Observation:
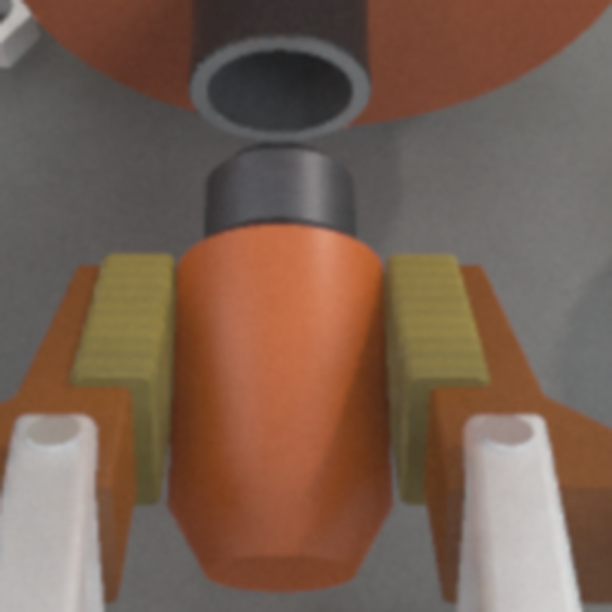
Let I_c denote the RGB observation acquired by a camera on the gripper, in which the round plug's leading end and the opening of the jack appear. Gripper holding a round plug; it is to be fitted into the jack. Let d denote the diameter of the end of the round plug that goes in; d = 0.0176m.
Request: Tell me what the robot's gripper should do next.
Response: It's lined up and straight, so slide it straight in.
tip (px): (280, 169)
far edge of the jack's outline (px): (279, 132)
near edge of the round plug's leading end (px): (280, 141)
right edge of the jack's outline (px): (353, 92)
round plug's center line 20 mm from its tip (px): (280, 323)
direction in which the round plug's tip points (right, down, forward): [0.00, -0.87, 0.50]
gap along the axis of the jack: 11.0 mm
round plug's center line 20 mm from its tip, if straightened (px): (280, 323)
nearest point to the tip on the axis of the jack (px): (279, 169)
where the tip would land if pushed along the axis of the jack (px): (280, 92)
